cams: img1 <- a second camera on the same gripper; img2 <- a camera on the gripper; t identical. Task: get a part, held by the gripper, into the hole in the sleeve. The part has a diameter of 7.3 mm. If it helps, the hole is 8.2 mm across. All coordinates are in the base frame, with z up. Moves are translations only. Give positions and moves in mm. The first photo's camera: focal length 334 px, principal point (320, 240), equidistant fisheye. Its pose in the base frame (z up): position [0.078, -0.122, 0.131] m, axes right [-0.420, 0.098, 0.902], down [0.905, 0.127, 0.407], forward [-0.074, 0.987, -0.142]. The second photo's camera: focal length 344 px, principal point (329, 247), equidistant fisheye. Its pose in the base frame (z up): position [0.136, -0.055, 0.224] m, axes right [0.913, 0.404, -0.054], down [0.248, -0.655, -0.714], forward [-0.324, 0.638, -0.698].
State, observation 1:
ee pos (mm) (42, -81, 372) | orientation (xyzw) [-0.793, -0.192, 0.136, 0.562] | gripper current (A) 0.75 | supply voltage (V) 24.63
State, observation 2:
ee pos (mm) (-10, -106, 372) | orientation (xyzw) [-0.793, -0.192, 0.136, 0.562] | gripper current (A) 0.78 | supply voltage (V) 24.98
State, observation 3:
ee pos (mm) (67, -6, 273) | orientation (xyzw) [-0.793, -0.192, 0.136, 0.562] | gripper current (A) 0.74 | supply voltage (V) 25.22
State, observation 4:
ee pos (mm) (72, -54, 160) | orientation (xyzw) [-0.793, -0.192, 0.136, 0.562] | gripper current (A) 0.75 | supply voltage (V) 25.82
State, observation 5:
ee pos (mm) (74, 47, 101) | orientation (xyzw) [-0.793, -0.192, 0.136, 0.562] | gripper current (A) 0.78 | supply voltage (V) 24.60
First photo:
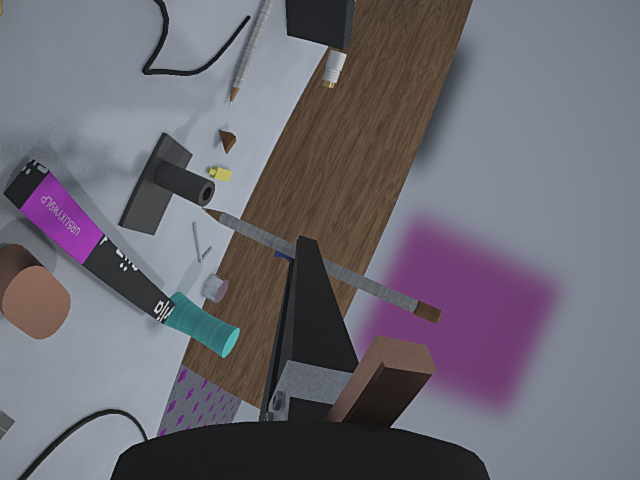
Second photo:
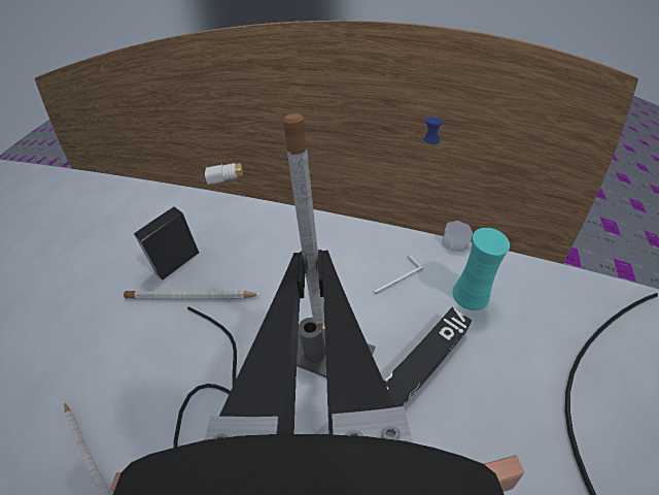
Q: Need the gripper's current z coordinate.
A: 101
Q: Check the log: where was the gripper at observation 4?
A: (72, -54, 160)
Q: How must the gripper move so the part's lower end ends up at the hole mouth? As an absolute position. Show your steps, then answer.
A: Now at (74, 47, 101)
Move by (-8, 1, -2)
x: 74 - 8 = 66
y: 47 + 1 = 48
z: 101 - 2 = 99
=> (66, 48, 99)
